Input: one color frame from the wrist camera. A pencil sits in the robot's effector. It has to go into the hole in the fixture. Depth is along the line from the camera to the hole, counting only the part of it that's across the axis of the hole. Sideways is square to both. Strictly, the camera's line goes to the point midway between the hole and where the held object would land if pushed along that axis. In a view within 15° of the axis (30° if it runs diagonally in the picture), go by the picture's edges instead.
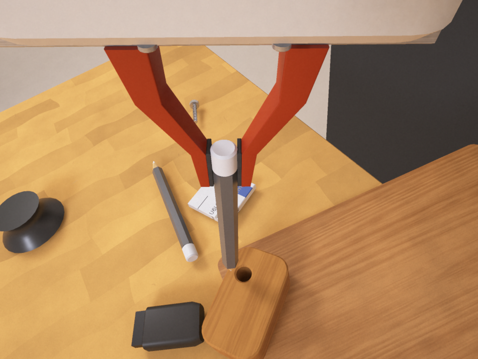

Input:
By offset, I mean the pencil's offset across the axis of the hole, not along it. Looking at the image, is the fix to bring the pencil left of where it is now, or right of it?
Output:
The fix is to bring it right.

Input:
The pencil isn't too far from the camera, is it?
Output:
Yes, it is.

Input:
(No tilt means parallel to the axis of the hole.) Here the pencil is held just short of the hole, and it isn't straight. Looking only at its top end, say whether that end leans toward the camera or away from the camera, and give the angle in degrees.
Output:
Toward the camera, 4°

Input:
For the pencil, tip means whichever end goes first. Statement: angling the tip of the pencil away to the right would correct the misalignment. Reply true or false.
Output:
true

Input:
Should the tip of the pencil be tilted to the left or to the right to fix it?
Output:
The tip should be tilted to the right.

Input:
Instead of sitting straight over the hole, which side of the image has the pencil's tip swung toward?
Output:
Left
